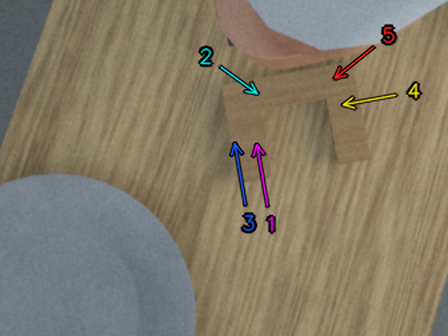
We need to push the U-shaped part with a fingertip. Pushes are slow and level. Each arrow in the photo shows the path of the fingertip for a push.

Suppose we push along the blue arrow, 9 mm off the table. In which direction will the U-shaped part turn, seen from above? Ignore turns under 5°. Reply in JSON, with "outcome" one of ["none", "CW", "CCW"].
{"outcome": "CW"}
